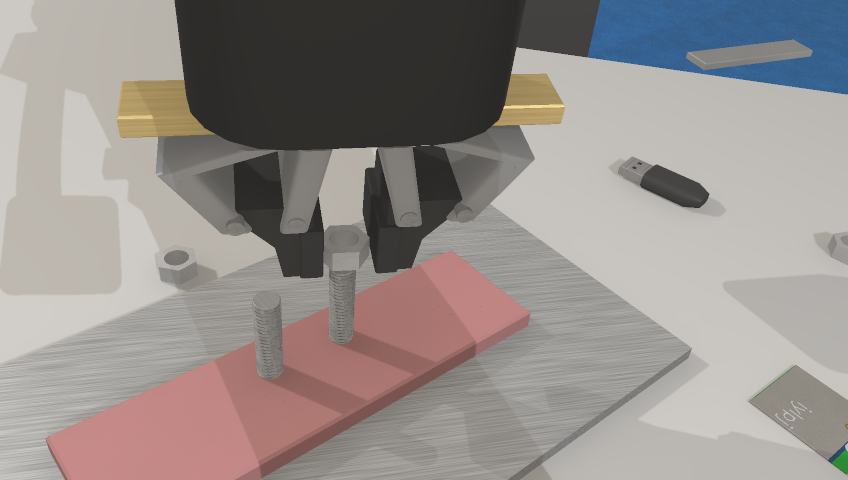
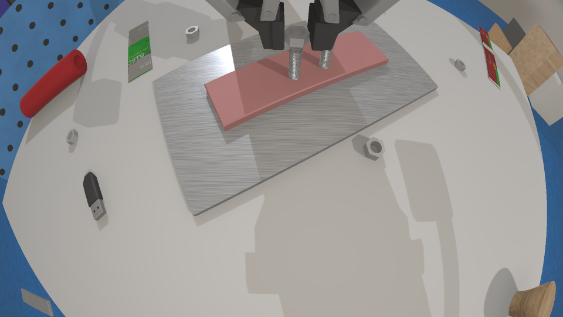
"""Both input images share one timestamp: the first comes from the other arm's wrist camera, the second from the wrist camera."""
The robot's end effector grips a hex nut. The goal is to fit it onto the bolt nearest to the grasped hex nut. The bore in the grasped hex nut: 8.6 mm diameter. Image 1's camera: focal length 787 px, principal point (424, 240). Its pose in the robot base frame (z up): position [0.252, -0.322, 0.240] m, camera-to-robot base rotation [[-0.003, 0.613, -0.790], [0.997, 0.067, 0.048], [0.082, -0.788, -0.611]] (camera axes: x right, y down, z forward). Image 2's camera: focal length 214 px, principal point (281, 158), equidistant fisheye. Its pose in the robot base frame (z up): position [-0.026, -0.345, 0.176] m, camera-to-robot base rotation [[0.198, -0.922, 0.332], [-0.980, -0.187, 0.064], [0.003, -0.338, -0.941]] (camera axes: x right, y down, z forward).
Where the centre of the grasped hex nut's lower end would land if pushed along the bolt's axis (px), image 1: (343, 266)
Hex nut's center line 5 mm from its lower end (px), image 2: (296, 34)
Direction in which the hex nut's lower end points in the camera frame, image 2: [-0.01, 0.34, 0.94]
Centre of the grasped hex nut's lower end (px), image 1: (343, 257)
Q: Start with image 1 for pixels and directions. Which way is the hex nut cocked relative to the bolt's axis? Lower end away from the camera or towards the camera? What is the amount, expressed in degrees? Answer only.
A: 0 degrees
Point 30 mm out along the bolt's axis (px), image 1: (344, 180)
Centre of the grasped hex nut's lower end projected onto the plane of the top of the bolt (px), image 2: (296, 45)
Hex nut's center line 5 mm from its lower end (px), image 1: (343, 243)
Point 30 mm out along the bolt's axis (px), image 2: (299, 2)
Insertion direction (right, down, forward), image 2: [0.00, 0.34, 0.94]
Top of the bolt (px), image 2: (296, 45)
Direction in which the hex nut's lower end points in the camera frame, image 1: [-0.08, 0.79, 0.61]
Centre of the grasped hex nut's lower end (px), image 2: (296, 40)
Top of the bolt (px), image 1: (342, 266)
